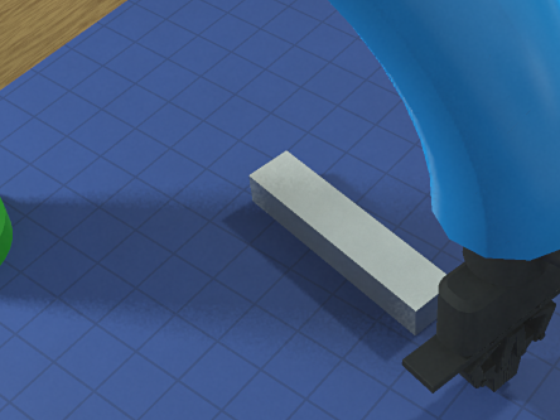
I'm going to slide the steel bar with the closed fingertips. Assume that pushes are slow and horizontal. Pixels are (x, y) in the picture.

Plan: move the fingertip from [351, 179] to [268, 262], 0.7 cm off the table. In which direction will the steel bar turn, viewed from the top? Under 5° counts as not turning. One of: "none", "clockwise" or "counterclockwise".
counterclockwise
